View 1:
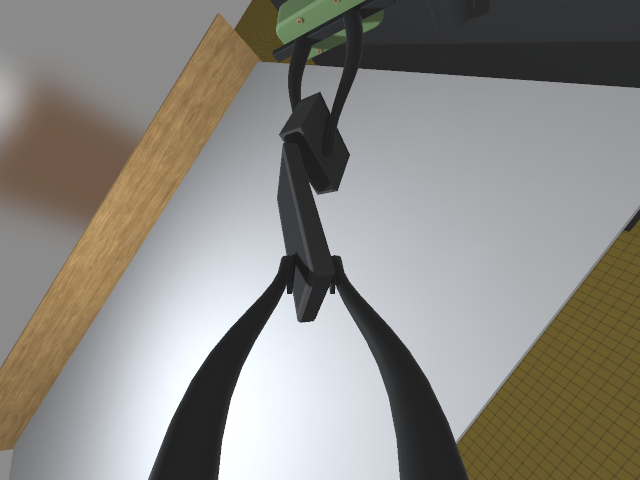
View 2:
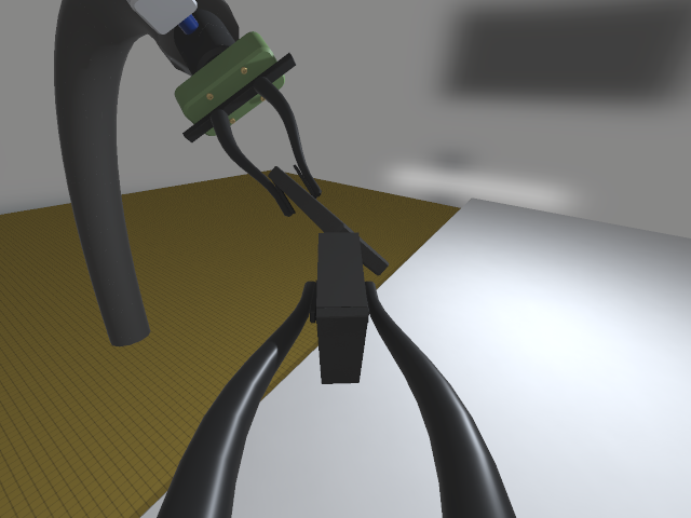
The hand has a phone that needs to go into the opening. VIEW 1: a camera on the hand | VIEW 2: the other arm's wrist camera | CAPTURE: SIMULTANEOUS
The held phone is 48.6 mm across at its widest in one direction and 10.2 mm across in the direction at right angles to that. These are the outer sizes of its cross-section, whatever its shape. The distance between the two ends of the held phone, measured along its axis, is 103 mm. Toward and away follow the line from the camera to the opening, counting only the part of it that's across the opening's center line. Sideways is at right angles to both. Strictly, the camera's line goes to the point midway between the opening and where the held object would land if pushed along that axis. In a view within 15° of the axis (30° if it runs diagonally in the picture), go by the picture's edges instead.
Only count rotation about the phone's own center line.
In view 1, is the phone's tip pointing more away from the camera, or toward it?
Away

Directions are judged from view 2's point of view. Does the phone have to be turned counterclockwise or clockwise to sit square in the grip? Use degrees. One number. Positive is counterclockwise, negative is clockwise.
-11

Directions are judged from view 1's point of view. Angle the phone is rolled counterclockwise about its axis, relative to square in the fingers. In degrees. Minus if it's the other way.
-11

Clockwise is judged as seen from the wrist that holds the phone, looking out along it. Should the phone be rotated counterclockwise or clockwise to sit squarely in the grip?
Counterclockwise

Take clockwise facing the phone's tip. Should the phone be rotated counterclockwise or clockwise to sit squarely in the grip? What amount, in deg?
Clockwise, 11°
